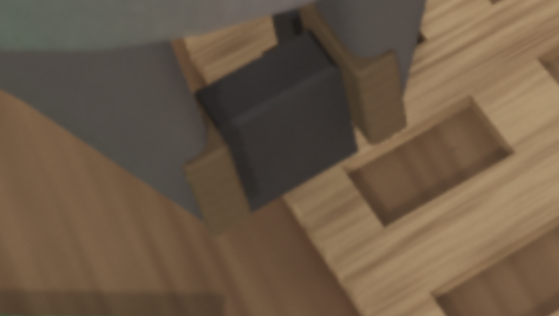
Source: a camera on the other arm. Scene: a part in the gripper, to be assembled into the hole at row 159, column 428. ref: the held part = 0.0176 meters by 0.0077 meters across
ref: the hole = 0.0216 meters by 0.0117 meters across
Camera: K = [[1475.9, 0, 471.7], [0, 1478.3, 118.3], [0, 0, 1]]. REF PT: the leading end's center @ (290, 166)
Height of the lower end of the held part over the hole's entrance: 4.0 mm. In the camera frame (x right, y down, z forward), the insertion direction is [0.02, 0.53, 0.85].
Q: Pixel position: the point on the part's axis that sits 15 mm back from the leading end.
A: (272, 107)
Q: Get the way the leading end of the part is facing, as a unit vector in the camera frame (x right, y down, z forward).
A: [0.05, 0.53, 0.84]
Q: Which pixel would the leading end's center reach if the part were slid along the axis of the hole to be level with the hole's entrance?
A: (293, 181)
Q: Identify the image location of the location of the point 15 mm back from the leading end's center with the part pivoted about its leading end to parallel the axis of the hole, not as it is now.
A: (276, 107)
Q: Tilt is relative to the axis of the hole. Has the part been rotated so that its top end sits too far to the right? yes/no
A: no
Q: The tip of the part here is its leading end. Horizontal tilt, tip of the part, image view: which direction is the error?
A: Right
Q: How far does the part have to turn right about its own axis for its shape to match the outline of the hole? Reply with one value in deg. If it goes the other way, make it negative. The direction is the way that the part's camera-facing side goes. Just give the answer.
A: 0
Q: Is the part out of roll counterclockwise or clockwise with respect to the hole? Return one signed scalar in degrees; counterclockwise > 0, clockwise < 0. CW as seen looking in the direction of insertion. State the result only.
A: 0
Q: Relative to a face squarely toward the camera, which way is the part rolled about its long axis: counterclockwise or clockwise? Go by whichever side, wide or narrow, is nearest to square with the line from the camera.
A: counterclockwise
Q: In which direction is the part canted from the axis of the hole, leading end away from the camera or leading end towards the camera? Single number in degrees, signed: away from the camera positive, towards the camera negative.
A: -1
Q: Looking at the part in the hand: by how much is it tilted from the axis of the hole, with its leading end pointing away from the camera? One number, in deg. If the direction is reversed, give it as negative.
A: -1
